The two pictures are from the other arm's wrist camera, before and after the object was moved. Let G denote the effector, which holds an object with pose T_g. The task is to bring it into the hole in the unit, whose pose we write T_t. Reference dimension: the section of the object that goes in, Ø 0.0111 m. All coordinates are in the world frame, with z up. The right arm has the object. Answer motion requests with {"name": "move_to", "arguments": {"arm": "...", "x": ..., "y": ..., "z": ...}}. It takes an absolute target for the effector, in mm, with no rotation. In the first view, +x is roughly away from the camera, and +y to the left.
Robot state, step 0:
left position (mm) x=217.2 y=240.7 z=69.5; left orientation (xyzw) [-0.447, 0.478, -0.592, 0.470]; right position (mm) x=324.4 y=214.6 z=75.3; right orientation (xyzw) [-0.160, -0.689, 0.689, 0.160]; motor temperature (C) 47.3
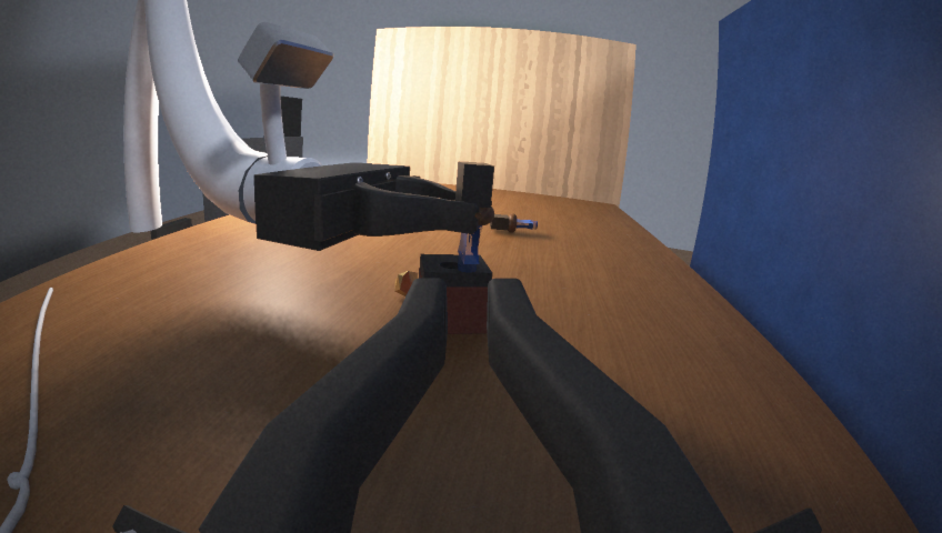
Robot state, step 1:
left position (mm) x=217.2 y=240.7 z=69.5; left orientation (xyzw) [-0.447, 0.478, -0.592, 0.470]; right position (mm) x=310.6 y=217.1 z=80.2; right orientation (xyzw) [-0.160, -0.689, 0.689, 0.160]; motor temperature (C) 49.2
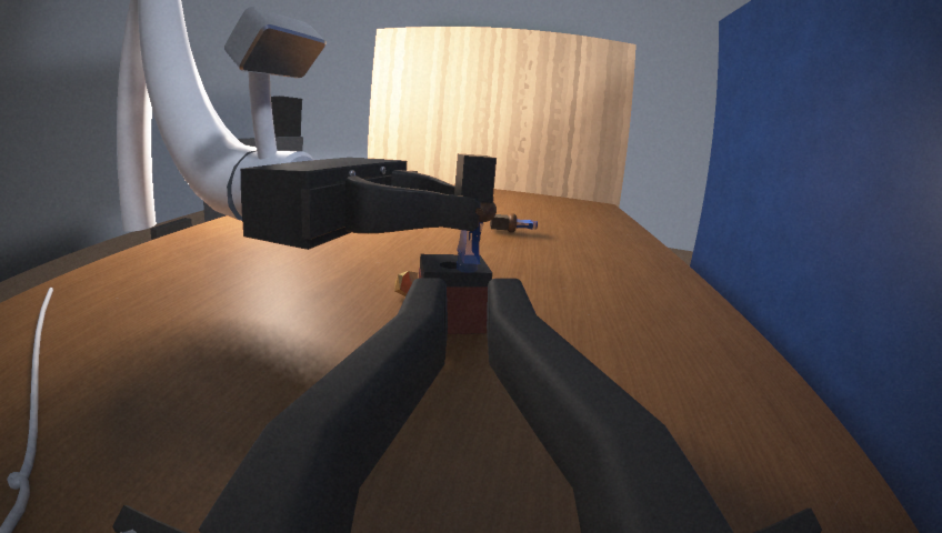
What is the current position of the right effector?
x=310.6 y=217.1 z=80.2

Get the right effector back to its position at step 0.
{"name": "move_to", "arguments": {"arm": "right", "x": 324.4, "y": 214.6, "z": 75.3}}

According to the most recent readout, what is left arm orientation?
[-0.447, 0.478, -0.592, 0.470]
